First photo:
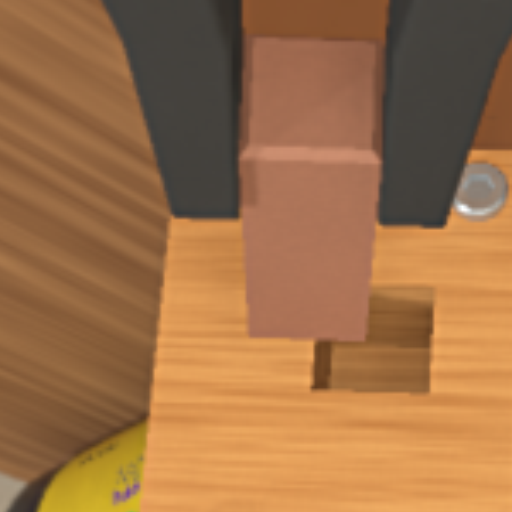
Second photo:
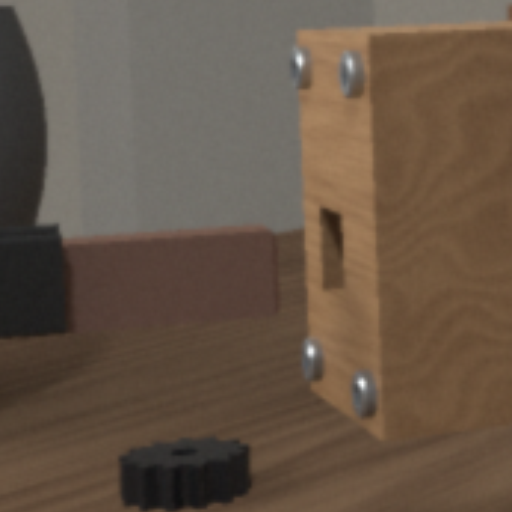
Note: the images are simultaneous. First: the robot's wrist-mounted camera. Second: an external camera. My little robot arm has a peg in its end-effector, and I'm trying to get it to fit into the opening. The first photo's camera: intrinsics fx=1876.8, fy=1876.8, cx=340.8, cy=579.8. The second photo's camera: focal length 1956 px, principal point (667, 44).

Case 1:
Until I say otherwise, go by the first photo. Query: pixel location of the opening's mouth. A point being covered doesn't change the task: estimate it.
(373, 337)
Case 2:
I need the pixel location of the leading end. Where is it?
(308, 289)
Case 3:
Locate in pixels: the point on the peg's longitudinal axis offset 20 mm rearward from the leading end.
(310, 193)
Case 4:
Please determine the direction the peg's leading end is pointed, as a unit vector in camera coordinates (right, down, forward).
[-0.02, 0.29, 0.96]
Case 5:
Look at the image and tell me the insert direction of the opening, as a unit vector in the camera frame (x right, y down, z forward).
[0.08, 0.30, 0.95]
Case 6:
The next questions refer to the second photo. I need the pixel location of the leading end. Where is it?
(274, 268)
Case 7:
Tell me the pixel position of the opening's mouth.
(332, 253)
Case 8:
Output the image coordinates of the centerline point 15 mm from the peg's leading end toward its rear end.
(164, 277)
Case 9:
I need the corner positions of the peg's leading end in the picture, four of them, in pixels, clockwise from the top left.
(268, 229), (276, 235), (280, 309), (271, 301)
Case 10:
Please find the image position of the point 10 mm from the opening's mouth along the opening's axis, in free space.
(263, 259)
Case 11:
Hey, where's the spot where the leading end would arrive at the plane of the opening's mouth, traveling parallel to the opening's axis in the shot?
(343, 262)
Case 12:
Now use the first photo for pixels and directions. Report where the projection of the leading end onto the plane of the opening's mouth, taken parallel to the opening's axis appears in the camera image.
(318, 331)
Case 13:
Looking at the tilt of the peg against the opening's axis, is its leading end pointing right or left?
Left
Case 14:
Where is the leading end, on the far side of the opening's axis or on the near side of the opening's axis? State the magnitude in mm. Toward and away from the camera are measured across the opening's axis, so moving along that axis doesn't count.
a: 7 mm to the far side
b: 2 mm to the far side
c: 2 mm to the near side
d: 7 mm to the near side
b
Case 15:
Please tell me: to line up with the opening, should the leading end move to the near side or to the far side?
Near side
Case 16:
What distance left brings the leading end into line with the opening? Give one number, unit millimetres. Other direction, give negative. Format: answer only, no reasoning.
-6
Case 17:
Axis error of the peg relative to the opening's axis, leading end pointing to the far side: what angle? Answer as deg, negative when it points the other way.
2
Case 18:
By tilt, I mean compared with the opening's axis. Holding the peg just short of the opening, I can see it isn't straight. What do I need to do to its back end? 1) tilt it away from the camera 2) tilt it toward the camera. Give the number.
1
